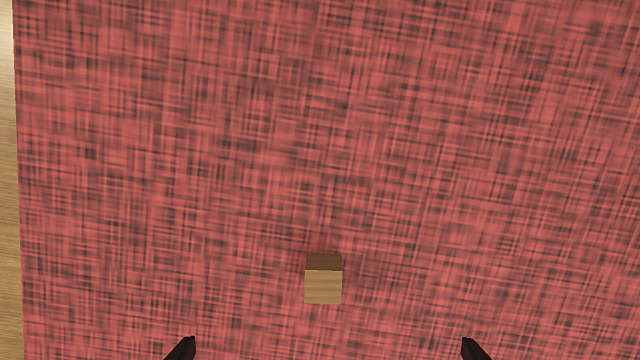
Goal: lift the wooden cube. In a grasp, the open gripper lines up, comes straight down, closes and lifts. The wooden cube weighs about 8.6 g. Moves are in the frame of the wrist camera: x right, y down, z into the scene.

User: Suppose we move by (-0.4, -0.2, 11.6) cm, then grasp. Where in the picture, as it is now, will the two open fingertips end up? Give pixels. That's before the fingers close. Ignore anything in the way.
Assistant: (239, 275) and (400, 276)

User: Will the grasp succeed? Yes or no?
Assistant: Yes
